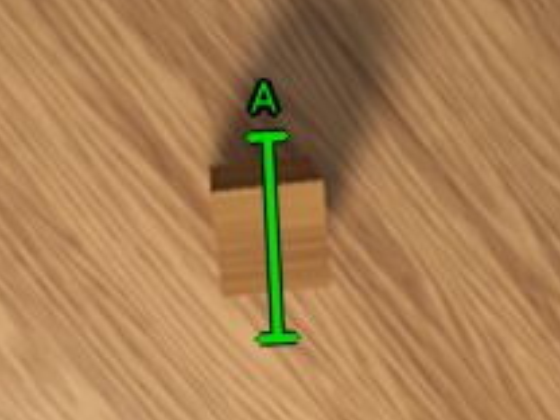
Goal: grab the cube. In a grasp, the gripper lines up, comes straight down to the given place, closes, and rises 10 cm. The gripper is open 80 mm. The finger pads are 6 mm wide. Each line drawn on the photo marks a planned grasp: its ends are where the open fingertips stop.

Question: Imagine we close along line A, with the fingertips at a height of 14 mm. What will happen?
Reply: It's held firmly, and lifts cleanly.
